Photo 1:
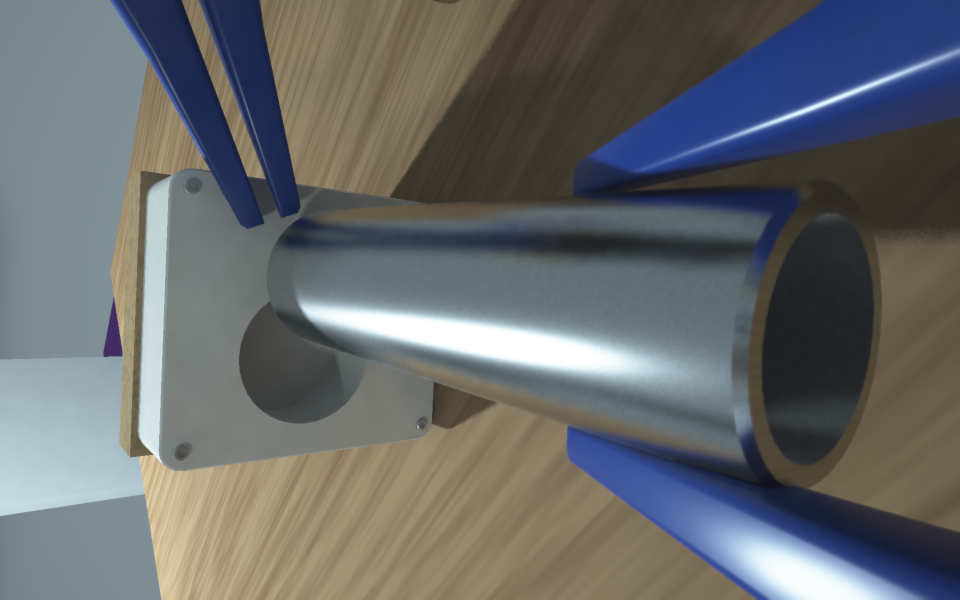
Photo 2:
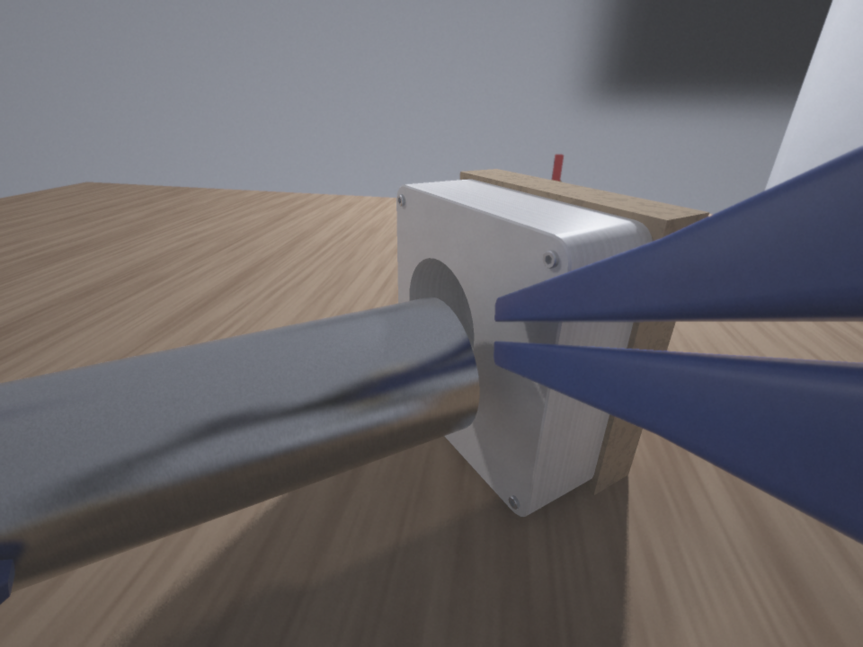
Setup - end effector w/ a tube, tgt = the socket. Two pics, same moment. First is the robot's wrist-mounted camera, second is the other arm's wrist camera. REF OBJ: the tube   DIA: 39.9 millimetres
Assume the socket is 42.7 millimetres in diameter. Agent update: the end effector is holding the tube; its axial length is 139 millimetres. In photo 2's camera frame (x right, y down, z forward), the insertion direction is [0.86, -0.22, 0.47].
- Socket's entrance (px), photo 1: [307, 356]
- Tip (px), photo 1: [332, 277]
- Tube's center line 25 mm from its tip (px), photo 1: [374, 282]
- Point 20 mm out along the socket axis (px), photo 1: [336, 363]
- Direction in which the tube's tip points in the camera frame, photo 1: [-0.63, -0.08, 0.78]
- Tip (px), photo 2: [441, 363]
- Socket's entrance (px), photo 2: [438, 318]
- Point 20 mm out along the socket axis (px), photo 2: [387, 331]
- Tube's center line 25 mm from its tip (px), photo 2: [361, 385]
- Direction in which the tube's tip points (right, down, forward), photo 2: [0.88, -0.20, 0.43]
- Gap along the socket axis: 14 mm
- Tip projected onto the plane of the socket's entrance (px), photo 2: [480, 350]
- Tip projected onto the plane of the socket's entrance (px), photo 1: [312, 277]

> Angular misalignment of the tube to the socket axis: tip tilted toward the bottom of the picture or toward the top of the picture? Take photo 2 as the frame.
Down

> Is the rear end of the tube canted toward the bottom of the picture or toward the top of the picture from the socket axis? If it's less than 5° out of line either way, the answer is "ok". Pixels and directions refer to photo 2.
ok

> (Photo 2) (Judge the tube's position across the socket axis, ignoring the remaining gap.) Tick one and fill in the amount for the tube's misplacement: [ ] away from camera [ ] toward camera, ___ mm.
Toward camera, 21 mm

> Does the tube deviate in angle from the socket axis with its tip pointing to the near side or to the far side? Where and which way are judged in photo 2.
Near side
